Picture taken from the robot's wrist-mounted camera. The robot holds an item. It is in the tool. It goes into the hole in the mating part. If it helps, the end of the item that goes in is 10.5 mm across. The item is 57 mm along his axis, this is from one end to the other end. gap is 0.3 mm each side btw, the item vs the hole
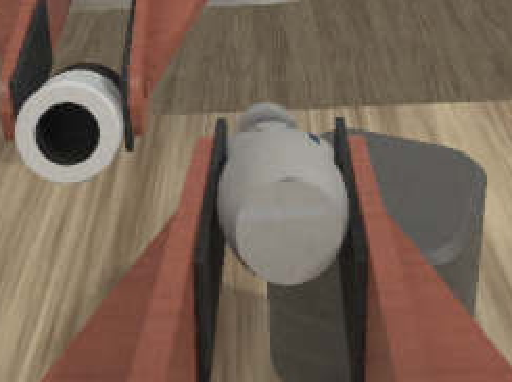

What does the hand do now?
Tilt the item's tail end 3° down in the image, pivoting on its tip. Shift the item 33.8 mm left and 0.8 mm down in the image. Then push it straight in.
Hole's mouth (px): (67, 134)
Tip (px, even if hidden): (265, 132)
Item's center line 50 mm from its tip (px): (285, 213)
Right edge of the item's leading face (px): (292, 131)
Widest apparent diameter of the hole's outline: 66 px
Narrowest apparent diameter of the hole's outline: 63 px
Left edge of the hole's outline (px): (34, 134)
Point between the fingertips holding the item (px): (280, 169)
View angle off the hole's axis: 16°
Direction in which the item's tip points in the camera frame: [-0.09, -0.02, 1.00]
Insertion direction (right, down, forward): [-0.11, -0.07, 0.99]
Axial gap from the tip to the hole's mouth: 5.9 mm
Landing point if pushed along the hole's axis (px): (263, 124)
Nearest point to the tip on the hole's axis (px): (61, 142)
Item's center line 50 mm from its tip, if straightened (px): (297, 236)
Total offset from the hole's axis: 33.8 mm
